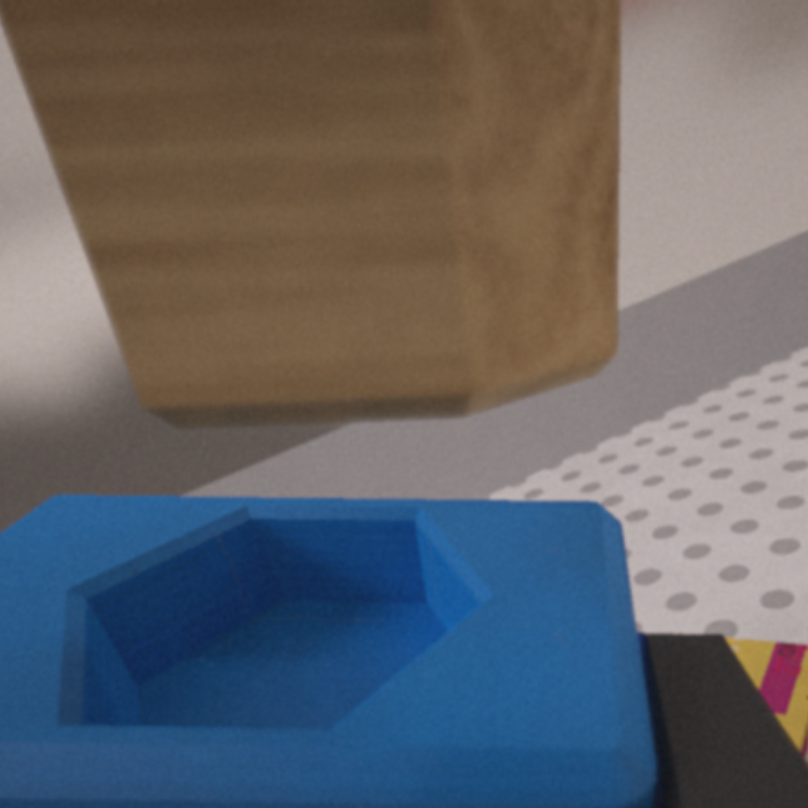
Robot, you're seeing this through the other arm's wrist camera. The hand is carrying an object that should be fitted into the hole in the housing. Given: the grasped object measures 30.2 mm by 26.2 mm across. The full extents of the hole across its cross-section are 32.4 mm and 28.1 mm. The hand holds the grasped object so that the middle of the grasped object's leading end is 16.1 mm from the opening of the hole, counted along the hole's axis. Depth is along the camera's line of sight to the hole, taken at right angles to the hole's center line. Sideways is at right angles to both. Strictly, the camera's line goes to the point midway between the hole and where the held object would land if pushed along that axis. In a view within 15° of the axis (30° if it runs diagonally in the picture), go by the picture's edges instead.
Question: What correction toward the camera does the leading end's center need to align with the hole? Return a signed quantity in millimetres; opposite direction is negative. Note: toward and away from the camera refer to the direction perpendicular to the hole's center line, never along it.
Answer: -4.2

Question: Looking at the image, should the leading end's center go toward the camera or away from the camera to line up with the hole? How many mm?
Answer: 4.2 mm away

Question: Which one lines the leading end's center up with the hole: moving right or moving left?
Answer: left

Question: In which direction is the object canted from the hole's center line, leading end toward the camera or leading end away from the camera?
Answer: toward

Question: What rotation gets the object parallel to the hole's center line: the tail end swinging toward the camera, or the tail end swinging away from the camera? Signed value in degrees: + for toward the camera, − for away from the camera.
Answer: +9

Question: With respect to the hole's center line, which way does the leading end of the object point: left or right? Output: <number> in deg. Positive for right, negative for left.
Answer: -1

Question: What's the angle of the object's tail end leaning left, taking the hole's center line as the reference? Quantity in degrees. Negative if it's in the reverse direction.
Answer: -1

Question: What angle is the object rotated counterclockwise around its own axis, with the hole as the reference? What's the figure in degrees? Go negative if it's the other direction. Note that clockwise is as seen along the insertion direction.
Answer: +1

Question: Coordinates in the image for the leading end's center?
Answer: (381, 384)

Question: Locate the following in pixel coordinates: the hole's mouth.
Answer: (279, 591)

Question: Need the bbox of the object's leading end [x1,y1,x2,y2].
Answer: [171, 359, 582, 427]

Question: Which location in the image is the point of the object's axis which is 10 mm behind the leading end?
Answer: (348, 191)

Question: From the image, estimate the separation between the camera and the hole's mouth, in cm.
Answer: 5.5 cm

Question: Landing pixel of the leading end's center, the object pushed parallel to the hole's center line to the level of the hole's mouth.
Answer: (416, 592)

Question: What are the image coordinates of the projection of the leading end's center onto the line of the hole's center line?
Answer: (209, 383)
